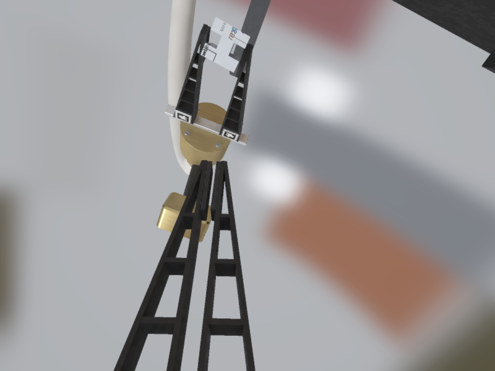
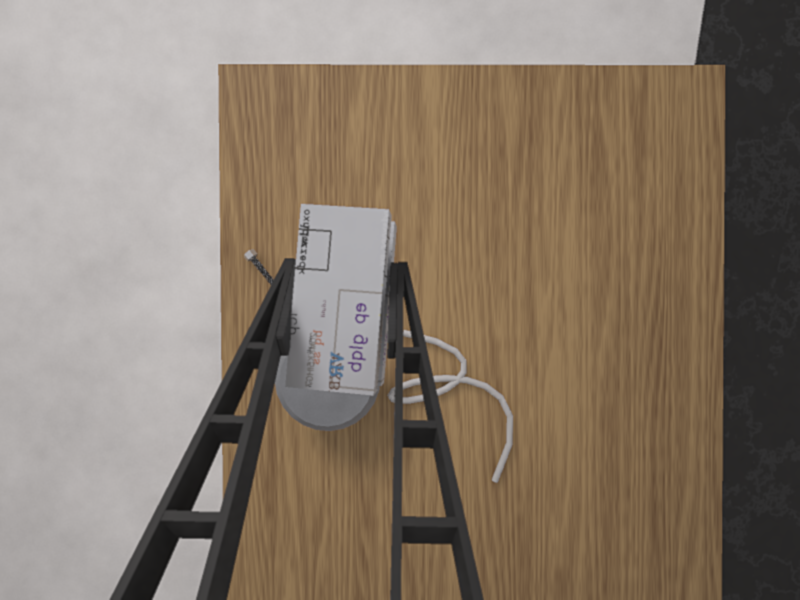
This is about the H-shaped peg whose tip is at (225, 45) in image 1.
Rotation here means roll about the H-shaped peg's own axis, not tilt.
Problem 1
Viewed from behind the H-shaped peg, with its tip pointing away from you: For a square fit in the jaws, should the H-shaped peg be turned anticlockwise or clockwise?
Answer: clockwise
